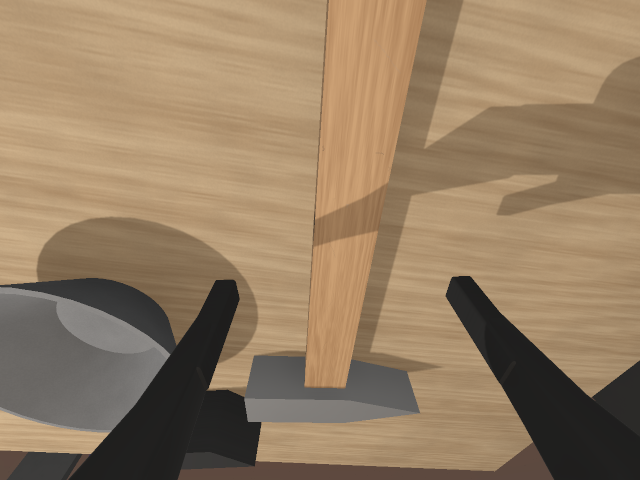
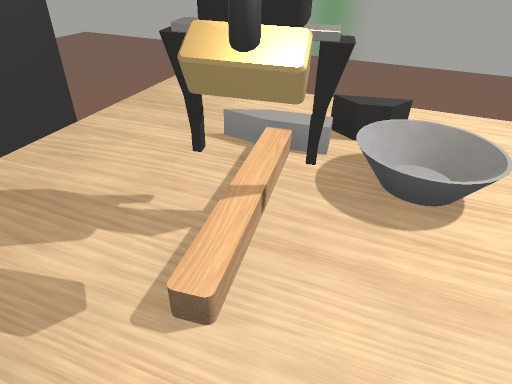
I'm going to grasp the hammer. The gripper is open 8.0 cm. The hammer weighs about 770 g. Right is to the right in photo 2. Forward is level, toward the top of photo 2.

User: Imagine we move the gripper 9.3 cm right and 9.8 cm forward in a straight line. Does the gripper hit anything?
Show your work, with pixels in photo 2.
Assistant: Path of the gripper's tip: (253, 155) to (347, 111)
Height above the table: 4.5 cm to 4.5 cm
Nothing is in the way.
Answer: No.
